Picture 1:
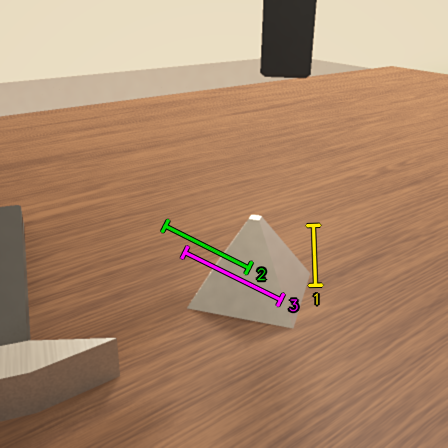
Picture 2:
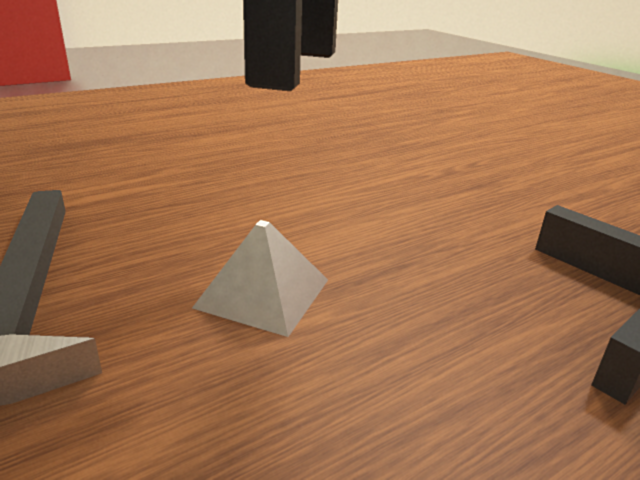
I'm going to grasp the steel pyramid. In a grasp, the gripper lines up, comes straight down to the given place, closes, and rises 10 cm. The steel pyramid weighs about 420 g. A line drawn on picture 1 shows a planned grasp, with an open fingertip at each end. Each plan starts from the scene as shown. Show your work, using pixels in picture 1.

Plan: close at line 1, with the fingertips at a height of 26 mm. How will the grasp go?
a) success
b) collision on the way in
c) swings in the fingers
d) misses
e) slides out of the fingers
Open fingertips: [315, 285] and [313, 225]
Way in: clear.
Between the pads: nothing. They close 7 mm to the side of it.
Answer: d

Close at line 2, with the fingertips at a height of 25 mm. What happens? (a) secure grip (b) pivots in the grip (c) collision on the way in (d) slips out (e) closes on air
Open fingertips: [165, 226] and [248, 267]
Way in: a finger hits the steel pyramid at [263, 247].
Answer: c
